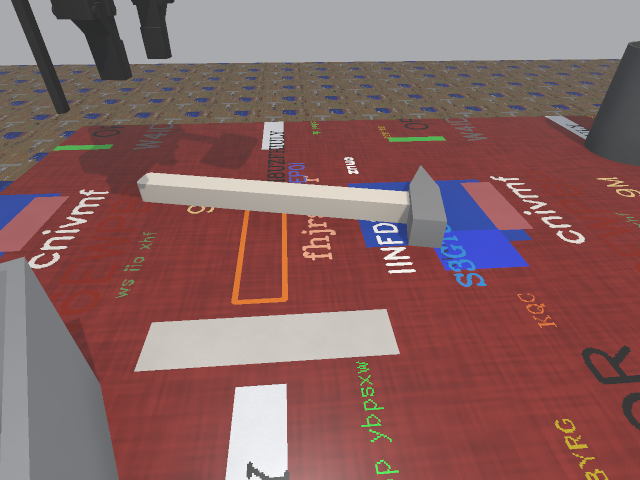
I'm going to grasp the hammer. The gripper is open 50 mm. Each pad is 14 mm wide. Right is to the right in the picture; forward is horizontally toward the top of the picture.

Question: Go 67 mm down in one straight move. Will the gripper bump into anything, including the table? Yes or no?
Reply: No
